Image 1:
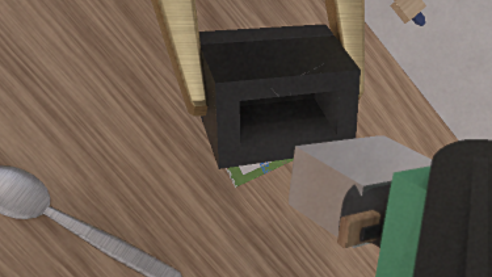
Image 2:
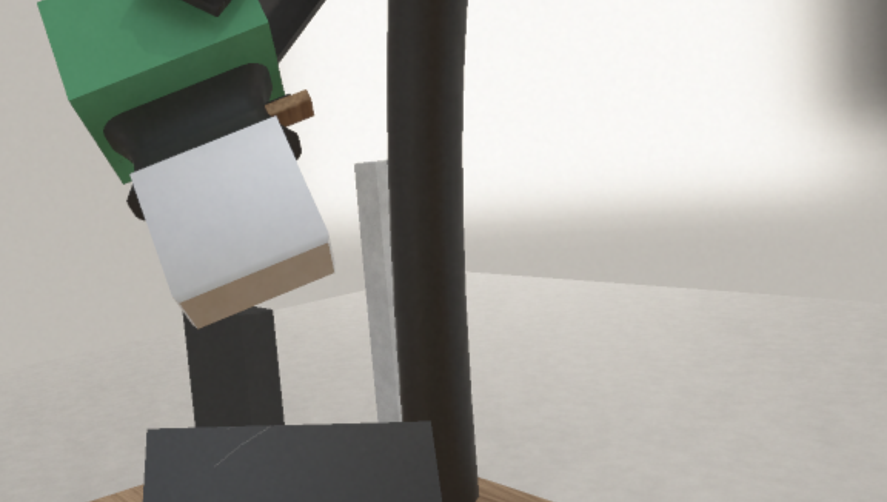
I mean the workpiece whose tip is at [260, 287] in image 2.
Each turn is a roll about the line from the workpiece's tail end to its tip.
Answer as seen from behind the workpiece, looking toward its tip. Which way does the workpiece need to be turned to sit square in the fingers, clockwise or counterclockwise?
Counterclockwise
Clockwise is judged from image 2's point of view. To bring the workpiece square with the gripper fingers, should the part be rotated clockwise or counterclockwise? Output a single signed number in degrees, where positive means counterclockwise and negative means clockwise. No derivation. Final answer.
-17
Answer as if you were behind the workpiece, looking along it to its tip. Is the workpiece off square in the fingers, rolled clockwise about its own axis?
Yes
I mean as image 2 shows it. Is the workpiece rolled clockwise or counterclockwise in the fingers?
Counterclockwise
